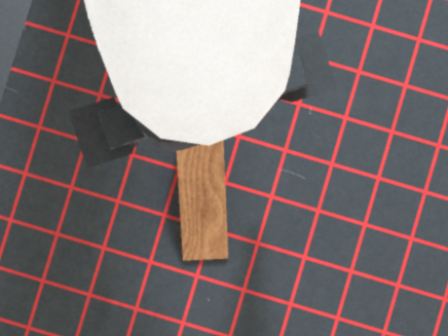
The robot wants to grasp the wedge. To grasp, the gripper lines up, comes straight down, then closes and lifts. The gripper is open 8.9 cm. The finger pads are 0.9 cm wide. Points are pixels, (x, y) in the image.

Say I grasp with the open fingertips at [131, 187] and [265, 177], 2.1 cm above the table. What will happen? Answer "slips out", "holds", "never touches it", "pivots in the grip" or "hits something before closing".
holds
